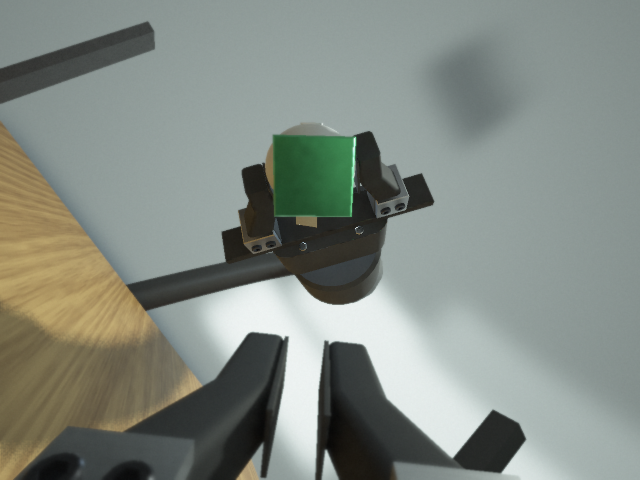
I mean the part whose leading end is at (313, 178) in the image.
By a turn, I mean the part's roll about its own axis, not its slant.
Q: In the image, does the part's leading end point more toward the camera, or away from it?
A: toward

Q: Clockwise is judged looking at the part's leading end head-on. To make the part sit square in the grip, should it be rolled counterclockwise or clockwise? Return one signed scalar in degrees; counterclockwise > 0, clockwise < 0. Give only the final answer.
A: 17
